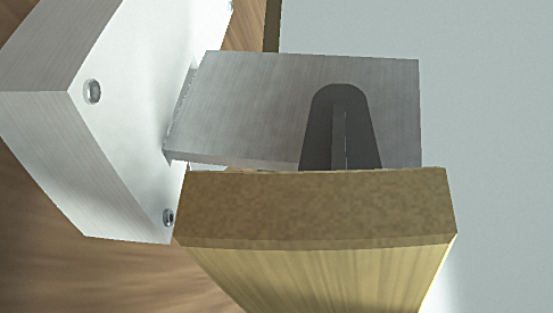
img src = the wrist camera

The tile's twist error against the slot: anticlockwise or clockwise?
The twist error is anticlockwise.
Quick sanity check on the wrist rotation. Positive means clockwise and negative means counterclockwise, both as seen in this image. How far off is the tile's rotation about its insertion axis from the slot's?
-3°
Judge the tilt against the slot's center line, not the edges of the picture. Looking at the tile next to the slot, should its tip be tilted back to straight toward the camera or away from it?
Its tip should be tilted back toward the camera.
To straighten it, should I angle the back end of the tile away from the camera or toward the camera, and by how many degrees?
Away from the camera, 5 degrees
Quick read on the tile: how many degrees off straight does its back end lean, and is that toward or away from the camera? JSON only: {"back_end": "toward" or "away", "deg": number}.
{"back_end": "toward", "deg": 5}
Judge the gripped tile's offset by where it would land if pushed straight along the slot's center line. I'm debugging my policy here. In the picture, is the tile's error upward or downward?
Upward
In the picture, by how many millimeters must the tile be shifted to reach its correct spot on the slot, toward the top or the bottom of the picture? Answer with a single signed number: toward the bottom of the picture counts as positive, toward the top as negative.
+1.4 mm
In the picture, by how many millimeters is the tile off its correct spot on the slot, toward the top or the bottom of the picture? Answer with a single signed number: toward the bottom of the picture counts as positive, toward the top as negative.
-1.4 mm
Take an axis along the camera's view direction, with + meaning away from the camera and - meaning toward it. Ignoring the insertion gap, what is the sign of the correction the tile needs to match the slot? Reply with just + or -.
+
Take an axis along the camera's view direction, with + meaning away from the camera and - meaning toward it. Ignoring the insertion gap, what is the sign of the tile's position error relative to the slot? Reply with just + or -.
-
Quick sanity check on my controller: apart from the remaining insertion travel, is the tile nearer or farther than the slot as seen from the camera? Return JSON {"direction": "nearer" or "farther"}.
{"direction": "nearer"}
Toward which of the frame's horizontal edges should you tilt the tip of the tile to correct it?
Toward the bottom edge
